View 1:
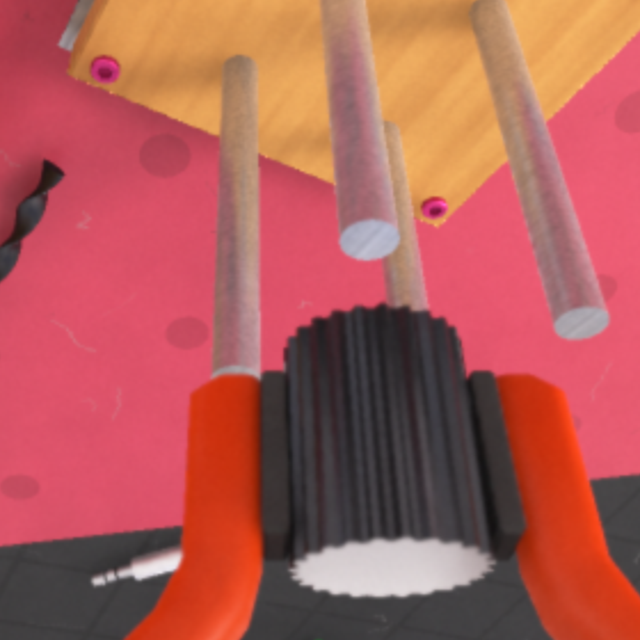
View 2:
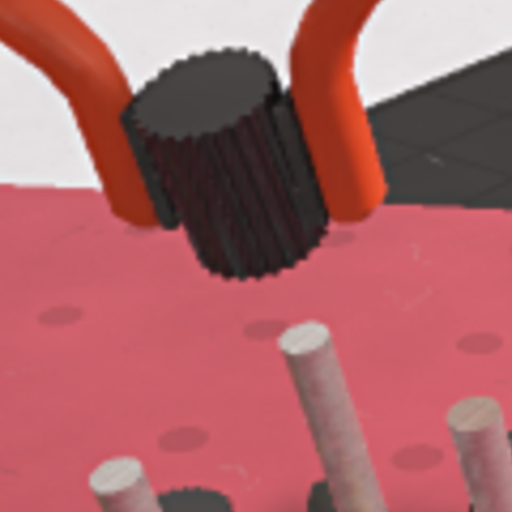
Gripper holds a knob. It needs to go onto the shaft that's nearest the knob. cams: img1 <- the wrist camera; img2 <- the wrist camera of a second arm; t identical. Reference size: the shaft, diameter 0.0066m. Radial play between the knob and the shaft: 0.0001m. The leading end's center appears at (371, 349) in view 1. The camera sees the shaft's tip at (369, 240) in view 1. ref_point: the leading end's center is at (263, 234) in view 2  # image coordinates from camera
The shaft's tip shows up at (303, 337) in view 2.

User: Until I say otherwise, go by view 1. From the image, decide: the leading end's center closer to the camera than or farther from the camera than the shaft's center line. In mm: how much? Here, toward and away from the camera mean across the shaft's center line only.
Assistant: 1 mm closer
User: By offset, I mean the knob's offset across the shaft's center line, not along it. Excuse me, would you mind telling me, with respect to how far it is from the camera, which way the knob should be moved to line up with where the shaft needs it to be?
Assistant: Farther from the camera
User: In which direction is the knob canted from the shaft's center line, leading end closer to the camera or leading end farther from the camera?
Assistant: Closer
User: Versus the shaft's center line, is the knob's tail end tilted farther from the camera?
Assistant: Yes
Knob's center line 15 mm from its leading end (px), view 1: (384, 496)
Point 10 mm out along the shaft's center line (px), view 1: (377, 311)
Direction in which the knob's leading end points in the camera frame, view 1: [-0.01, -0.82, 0.57]
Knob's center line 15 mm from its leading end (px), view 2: (222, 137)
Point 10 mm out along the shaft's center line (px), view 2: (282, 273)
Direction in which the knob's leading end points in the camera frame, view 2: [0.19, 0.63, 0.76]
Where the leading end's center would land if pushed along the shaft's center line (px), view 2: (297, 334)
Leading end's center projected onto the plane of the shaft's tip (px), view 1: (359, 235)
